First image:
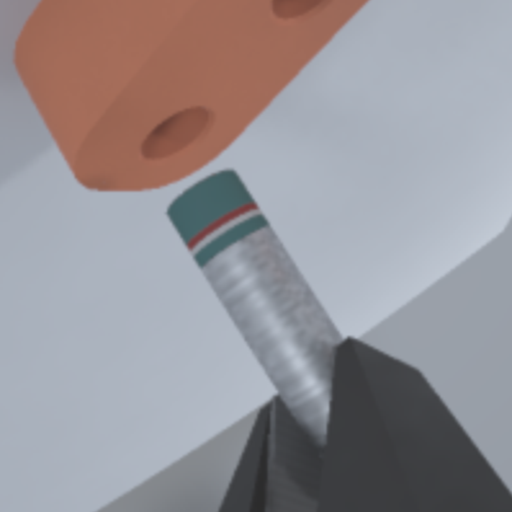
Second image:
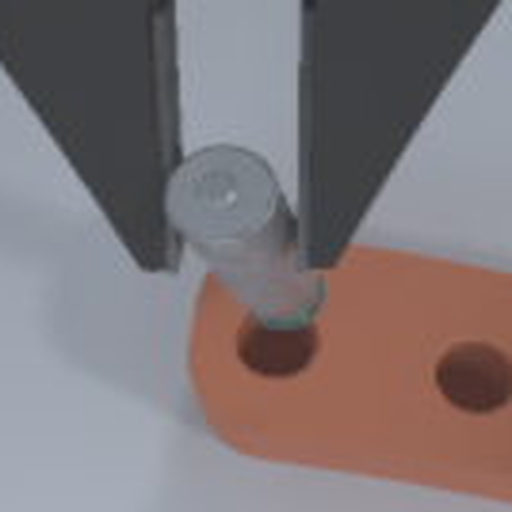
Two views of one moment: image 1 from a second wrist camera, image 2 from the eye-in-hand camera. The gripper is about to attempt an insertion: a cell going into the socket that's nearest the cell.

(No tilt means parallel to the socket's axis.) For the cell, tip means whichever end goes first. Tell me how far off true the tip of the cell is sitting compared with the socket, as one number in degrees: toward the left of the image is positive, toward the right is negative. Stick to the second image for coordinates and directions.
-7°
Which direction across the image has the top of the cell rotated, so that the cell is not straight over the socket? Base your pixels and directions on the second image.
Left
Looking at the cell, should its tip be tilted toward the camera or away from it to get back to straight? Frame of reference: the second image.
toward
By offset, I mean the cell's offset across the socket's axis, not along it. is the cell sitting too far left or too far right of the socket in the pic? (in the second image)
too far right
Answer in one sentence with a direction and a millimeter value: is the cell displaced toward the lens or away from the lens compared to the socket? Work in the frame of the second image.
It is displaced 3.6 mm away from the lens.
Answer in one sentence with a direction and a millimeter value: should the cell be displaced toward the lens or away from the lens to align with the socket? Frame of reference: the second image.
It should be displaced 3.6 mm toward the lens.
